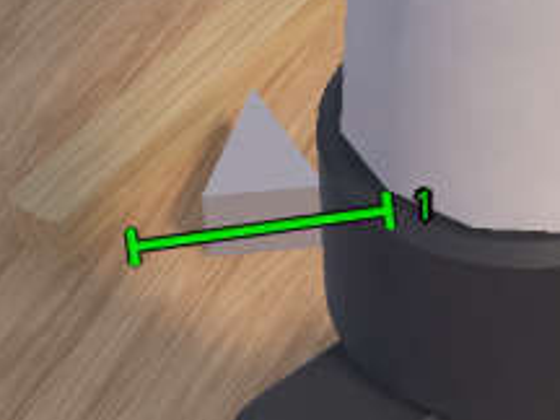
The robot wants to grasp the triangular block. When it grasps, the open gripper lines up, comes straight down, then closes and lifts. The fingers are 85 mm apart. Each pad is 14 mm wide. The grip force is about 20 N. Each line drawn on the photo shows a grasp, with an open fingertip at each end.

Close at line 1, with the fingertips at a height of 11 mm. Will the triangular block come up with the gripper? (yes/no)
yes
